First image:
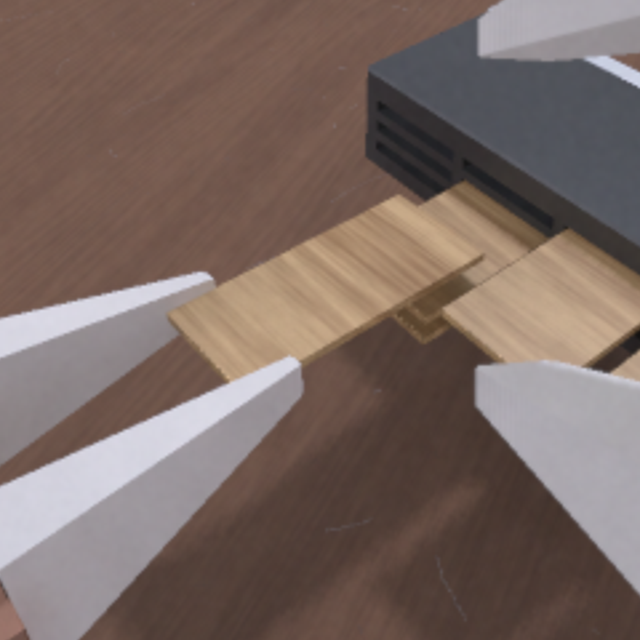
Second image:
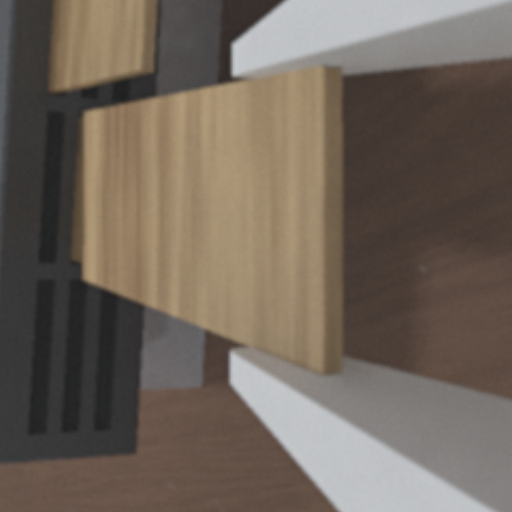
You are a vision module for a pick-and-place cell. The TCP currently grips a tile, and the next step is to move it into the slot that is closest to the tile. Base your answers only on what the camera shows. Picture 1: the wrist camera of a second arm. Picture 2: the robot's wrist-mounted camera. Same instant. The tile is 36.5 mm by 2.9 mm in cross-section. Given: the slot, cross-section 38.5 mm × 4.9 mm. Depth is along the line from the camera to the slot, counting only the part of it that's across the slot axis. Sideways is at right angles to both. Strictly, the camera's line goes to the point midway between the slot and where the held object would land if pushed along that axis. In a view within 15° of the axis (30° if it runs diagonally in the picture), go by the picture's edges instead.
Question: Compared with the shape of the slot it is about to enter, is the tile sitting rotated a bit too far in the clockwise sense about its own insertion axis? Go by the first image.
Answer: No

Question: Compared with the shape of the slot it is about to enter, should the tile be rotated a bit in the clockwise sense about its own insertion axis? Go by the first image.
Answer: Yes

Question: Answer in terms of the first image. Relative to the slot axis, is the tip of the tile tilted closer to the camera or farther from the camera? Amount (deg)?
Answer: farther, 2°

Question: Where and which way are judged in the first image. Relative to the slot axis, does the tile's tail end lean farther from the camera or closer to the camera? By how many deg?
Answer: closer, 2°

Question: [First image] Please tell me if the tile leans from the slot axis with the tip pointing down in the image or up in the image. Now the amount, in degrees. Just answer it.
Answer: down, 1°
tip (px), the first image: [440, 225]
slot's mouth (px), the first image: [505, 192]
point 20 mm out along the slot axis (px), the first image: [460, 218]
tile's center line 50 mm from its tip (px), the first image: [311, 296]
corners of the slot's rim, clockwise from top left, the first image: [463, 157], [554, 218], [552, 230], [461, 168]
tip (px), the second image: [90, 195]
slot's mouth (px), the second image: [51, 187]
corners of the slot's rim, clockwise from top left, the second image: [47, 110], [65, 111], [56, 263], [38, 263]
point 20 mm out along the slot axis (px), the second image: [80, 189]
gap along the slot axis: 28 mm
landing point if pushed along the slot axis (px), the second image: [48, 191]
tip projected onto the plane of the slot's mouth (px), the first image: [503, 188]

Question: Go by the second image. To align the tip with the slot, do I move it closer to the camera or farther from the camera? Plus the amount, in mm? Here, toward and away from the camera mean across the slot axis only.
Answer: farther, 1 mm
